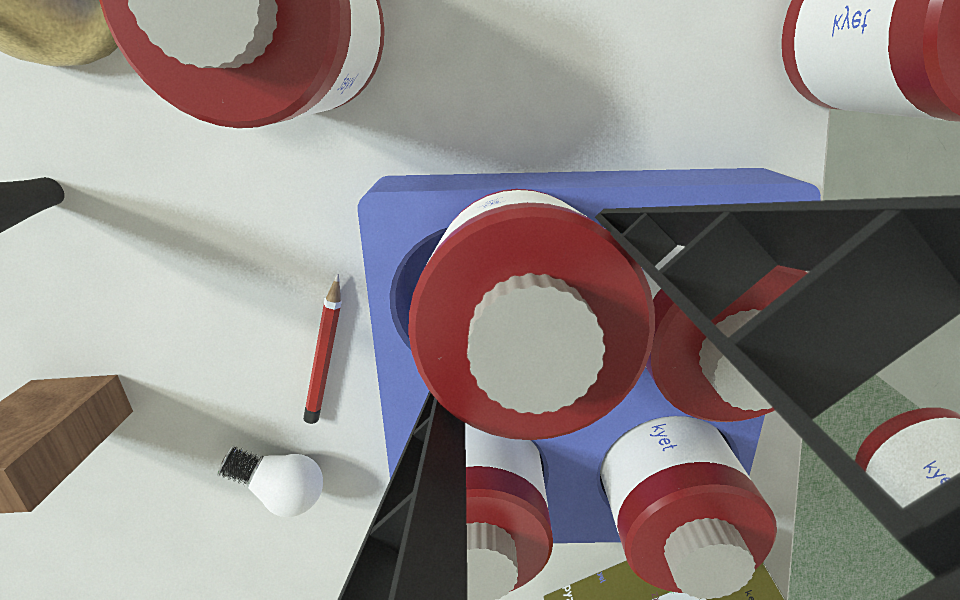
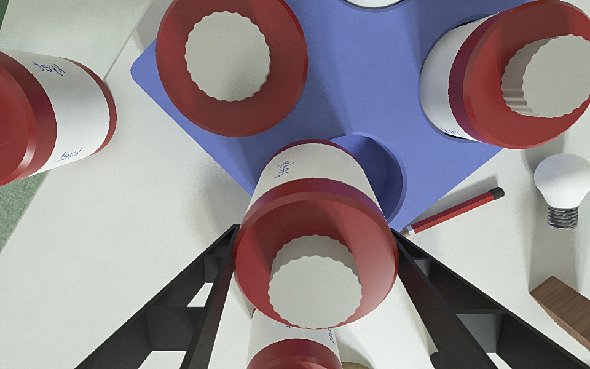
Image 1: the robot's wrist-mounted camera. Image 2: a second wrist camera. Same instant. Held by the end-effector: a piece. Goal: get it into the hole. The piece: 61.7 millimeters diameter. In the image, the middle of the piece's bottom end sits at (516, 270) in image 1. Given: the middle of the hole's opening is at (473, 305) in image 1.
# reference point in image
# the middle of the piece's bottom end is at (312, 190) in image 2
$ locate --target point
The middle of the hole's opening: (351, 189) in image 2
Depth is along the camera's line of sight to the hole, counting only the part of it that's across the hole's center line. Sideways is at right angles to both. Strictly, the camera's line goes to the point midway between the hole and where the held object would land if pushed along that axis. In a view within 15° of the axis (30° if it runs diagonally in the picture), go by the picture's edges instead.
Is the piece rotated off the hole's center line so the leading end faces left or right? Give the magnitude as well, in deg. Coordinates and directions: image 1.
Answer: 1° right
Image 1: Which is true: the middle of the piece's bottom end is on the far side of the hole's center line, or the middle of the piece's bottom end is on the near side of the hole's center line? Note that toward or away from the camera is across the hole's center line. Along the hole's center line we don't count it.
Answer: near side
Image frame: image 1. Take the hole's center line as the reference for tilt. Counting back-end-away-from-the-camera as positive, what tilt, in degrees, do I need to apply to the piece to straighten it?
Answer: 8 degrees
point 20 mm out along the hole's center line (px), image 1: (472, 327)
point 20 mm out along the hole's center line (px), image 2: (359, 200)
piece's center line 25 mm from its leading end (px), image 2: (312, 210)
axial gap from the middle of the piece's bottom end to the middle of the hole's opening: 5.3 mm
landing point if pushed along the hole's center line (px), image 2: (311, 187)
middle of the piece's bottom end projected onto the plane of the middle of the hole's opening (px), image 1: (515, 265)
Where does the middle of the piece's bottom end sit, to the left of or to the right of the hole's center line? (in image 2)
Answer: left
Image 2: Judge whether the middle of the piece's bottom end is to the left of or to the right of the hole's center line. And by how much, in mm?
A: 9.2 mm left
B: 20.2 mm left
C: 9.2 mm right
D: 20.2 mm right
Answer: B
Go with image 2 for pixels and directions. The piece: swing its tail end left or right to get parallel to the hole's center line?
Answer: right
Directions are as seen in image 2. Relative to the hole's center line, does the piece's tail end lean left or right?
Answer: left
